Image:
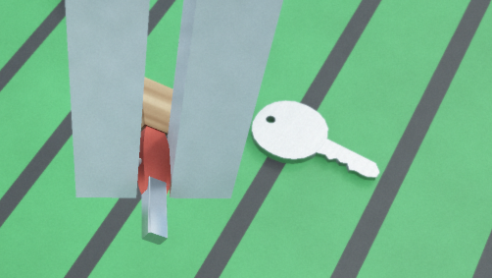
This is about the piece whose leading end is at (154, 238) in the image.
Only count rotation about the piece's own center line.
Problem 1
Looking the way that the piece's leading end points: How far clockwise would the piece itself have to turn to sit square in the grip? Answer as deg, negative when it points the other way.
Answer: 29.2

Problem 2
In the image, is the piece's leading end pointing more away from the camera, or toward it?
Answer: toward
